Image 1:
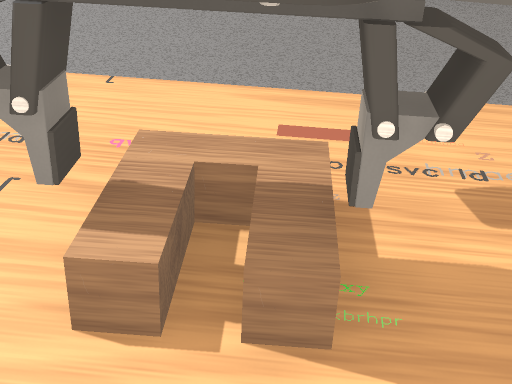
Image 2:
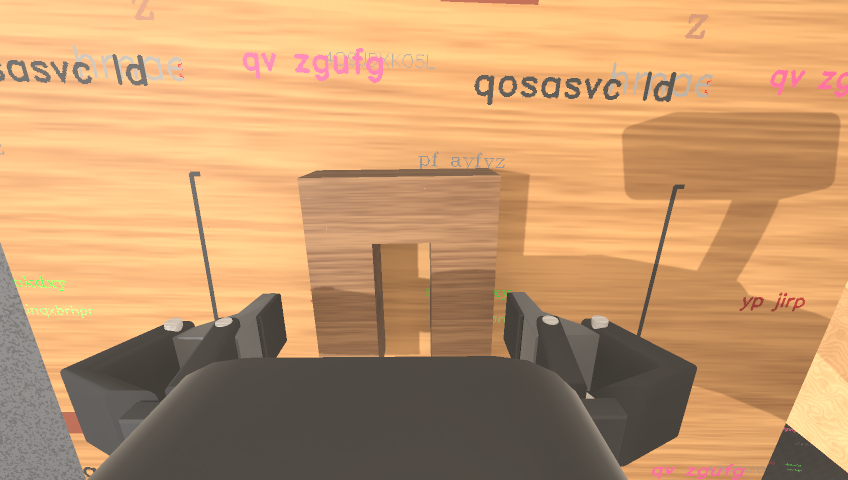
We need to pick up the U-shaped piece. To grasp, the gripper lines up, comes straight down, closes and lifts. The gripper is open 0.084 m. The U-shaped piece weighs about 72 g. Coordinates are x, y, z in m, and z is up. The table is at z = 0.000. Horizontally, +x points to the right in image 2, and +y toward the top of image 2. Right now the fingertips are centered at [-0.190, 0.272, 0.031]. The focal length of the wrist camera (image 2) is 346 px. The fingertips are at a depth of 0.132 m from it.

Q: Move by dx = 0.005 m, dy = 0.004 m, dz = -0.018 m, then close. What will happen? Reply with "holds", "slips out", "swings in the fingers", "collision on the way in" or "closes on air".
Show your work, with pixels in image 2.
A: Open fingertips: [310, 286] and [506, 285]
Their height above the table: 0.013 m
Way in: clear.
The fingers overlap it by 0.011 m from their tips.
Width at the pads: 0.071 m
Once gripped, the pads press on it head-on.
Weight: about 72 g
Center of mass: [404, 268], 0.008 m horizontally from the middle of where it's gripped
The pads can hold that.
Answer: holds

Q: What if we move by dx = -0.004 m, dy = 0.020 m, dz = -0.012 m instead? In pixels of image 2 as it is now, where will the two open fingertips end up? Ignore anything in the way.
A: [279, 257] and [491, 256]

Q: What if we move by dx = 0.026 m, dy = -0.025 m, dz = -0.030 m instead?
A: [368, 331] and [541, 330]

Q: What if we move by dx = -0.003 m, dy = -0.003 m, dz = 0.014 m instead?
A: [261, 346] and [505, 345]
